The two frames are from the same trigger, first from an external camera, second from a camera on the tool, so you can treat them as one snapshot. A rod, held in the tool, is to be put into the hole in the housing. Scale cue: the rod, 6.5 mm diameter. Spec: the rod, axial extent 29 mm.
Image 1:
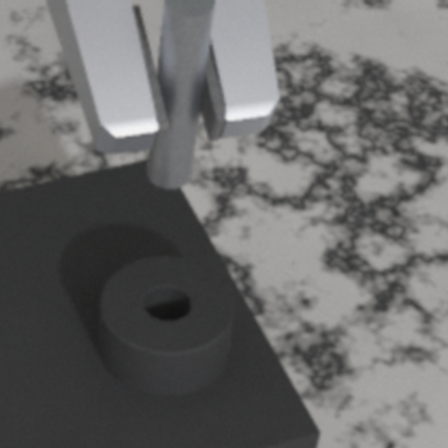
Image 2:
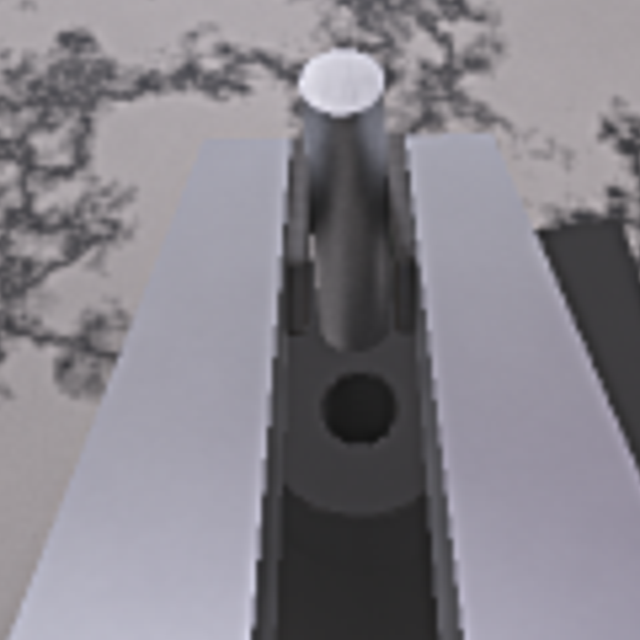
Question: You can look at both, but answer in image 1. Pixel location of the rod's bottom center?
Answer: (169, 173)

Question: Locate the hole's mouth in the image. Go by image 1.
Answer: (167, 302)

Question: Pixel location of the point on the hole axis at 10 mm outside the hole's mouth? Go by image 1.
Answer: (171, 255)

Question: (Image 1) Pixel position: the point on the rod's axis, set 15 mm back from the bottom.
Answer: (179, 89)

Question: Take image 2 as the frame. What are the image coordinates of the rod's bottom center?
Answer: (355, 318)

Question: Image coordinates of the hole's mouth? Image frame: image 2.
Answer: (359, 407)

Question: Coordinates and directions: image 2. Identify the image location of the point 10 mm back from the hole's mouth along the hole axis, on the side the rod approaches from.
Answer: (357, 348)

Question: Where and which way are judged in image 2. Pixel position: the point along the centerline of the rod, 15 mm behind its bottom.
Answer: (349, 202)

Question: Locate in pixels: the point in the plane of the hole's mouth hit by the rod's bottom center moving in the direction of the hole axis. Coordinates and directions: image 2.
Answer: (360, 454)

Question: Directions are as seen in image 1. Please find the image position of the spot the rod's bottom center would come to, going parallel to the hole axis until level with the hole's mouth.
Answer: (160, 281)

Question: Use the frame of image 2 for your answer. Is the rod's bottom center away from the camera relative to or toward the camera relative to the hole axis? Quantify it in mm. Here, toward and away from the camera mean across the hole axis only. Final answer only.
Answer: 4.6 mm toward

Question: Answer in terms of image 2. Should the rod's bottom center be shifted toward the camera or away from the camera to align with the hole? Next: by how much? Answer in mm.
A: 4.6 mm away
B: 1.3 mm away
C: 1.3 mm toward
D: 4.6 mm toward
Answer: A

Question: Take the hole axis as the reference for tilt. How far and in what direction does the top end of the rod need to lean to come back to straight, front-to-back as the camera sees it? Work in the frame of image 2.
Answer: 2° toward the camera

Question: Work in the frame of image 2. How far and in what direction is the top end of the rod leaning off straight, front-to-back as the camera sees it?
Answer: 2° away from the camera

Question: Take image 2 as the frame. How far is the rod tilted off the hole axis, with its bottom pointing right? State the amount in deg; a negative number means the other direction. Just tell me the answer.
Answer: 1

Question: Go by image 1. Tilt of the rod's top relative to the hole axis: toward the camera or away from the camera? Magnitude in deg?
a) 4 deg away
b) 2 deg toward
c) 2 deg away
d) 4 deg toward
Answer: b

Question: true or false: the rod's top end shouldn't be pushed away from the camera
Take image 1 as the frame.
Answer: false
